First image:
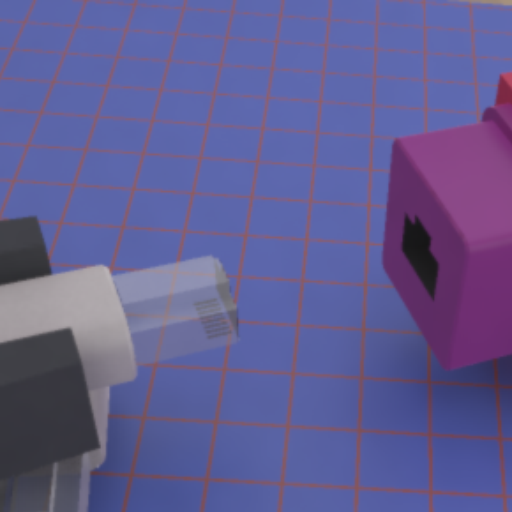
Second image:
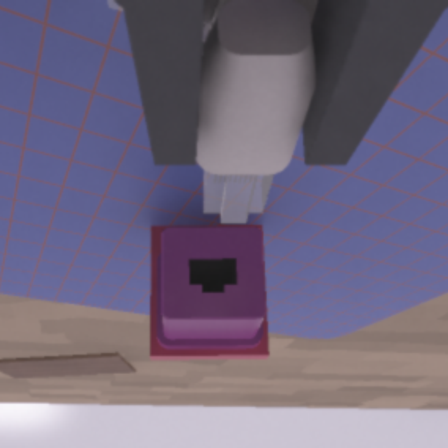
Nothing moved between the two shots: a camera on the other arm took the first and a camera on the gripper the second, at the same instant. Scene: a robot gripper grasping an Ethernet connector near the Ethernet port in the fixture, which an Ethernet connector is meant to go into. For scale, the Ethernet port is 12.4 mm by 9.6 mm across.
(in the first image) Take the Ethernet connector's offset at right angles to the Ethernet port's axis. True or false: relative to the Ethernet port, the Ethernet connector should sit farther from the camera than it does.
False
